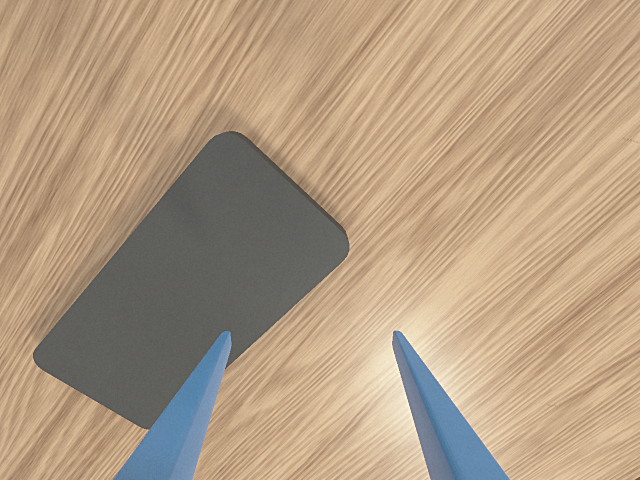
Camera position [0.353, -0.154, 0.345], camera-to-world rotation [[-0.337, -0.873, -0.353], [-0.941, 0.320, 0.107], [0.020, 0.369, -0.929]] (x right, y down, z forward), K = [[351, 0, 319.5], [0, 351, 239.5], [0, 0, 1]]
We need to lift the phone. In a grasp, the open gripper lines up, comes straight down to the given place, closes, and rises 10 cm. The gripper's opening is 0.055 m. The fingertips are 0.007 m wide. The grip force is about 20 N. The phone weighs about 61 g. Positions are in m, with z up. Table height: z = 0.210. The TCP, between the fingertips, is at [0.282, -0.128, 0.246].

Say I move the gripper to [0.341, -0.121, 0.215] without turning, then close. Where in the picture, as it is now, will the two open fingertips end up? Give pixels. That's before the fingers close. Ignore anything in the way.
[161, 165] and [312, 166]

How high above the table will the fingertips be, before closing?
0.005 m

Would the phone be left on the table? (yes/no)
yes
